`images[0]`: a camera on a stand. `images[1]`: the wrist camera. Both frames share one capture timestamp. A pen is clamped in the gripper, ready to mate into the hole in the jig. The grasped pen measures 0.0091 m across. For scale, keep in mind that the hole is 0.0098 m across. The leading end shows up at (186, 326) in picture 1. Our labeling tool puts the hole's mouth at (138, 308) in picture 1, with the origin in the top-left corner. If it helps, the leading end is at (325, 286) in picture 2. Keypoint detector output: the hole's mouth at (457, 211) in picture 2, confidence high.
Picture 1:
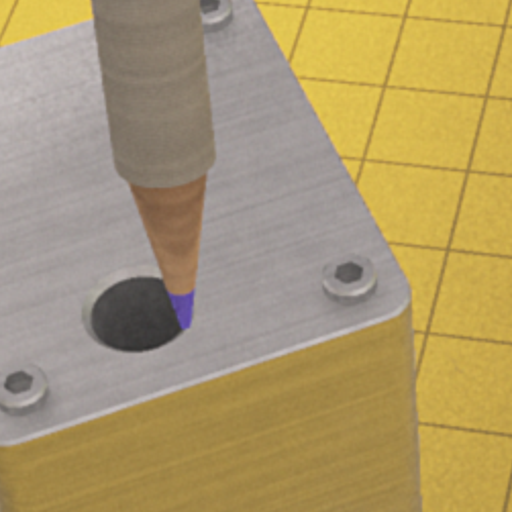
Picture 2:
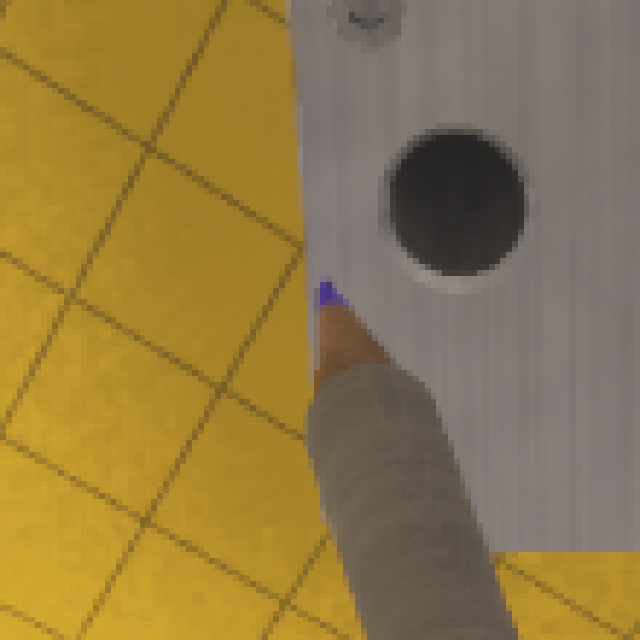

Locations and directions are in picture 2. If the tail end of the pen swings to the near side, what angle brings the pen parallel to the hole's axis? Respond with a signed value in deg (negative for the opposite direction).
4
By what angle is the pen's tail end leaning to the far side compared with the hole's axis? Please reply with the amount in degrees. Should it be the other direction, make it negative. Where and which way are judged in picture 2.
4
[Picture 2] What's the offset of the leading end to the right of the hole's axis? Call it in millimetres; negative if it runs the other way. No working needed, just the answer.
-9.1
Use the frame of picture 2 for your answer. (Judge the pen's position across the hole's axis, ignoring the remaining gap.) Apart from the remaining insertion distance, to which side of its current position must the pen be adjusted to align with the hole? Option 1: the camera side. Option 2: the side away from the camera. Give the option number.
1
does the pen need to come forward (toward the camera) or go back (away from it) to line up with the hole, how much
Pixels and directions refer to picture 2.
forward, 3.3 mm
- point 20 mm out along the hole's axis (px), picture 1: (109, 165)
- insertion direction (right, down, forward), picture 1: [0.09, 0.59, 0.80]
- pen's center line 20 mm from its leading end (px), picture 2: (375, 440)
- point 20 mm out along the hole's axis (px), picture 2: (458, 337)
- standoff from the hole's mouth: 6.2 mm
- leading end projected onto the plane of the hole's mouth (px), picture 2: (327, 248)
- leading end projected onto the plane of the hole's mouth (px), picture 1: (193, 367)
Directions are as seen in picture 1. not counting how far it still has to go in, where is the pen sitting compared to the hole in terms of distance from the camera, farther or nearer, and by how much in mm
nearer, 8.8 mm
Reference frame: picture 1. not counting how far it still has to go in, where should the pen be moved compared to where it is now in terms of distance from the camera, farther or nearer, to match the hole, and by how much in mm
farther, 8.8 mm
